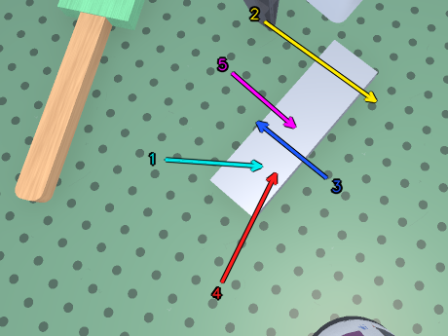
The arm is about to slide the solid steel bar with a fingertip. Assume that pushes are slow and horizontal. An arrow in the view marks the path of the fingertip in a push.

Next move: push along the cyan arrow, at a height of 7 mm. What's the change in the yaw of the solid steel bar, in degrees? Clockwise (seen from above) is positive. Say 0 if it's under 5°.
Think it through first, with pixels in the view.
The push goes from [166, 159] to [260, 166].
In the view, it goes mostly right.
The center of mass is at [295, 127].
The push's line passes below the center of mass.
Pushing right, below the center of mass, turns it counterclockwise.
Answer: -19
